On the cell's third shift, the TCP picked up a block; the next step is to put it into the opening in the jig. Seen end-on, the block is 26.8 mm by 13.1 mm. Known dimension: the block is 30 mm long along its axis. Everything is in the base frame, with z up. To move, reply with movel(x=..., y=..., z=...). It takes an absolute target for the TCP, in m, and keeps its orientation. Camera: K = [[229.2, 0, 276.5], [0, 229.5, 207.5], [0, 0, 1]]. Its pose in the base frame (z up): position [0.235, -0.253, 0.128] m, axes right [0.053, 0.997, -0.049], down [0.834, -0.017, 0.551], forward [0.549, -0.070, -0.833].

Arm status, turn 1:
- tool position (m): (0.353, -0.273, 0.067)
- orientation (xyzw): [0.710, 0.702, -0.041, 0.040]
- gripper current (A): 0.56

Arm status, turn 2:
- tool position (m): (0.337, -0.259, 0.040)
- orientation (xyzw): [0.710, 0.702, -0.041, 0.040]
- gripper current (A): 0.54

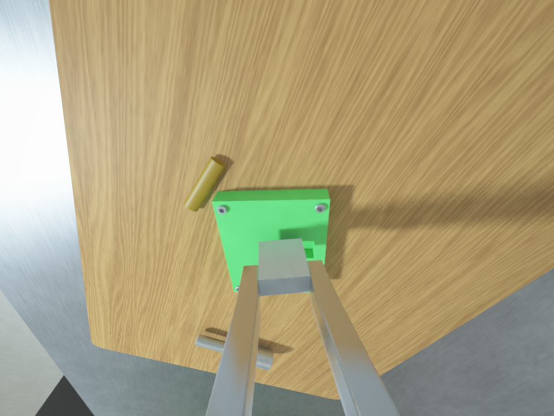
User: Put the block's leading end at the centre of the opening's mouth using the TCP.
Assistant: movel(x=0.347, y=-0.251, z=0.032)

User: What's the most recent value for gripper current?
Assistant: 0.54 A

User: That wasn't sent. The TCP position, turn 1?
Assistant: (0.353, -0.273, 0.067)
